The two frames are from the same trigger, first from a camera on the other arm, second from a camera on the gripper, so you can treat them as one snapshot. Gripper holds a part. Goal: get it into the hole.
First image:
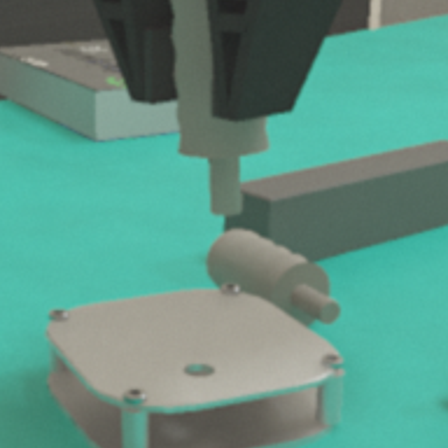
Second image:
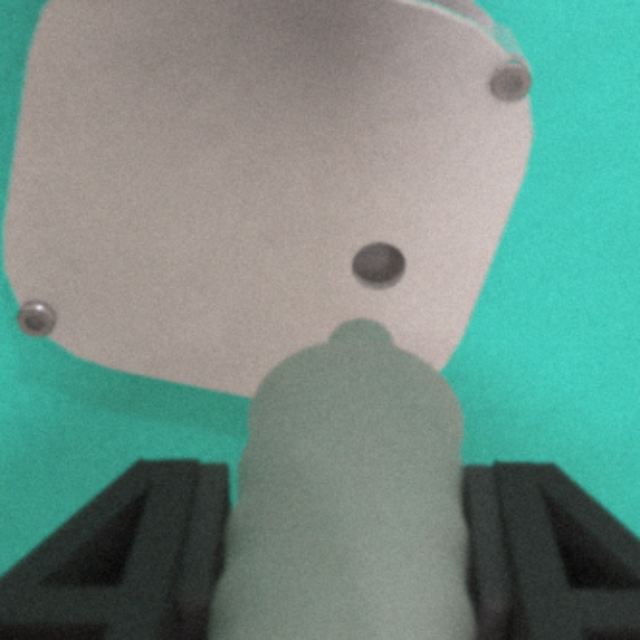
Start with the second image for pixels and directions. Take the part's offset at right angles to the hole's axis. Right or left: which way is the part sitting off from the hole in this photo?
left

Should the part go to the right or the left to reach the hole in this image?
The right

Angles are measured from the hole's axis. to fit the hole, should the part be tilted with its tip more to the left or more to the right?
left

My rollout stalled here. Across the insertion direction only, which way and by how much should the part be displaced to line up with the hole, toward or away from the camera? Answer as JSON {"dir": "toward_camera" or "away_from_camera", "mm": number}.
{"dir": "away_from_camera", "mm": 8.7}
